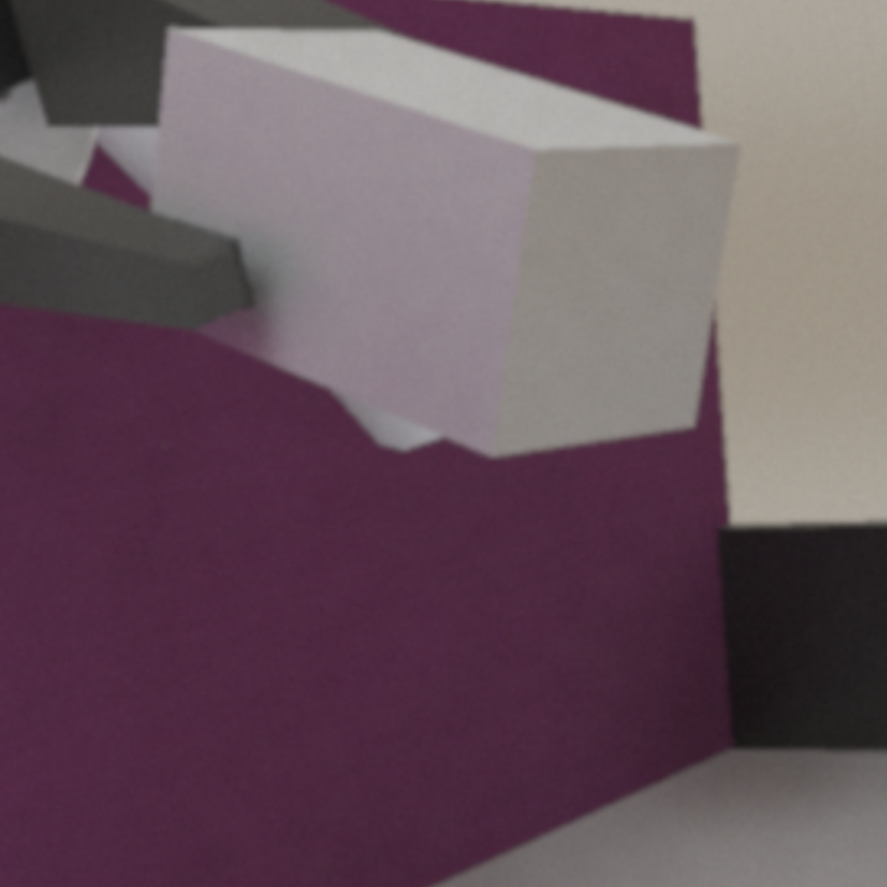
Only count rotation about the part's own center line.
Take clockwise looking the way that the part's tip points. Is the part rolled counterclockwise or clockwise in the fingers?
Counterclockwise
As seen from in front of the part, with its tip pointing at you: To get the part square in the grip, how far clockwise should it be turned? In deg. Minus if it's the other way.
-20.8
